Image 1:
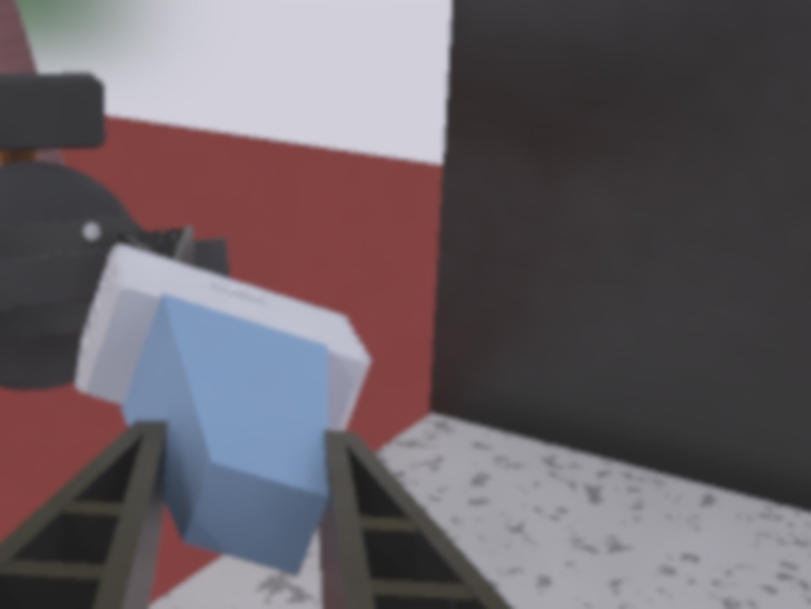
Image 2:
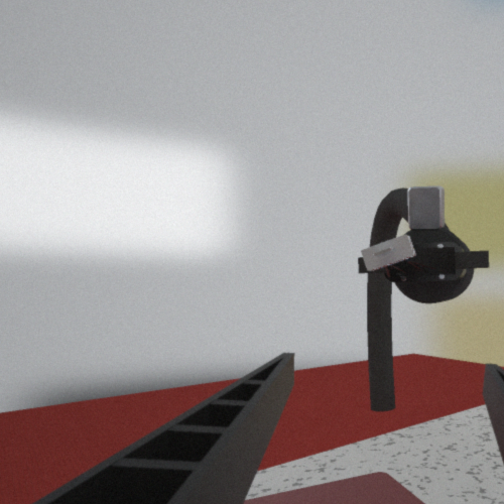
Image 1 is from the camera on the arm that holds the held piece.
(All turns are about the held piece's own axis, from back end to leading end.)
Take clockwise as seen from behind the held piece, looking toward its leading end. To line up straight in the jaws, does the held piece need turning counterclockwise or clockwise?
counterclockwise
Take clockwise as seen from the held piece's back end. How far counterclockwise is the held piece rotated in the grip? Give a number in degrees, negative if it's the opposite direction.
-16
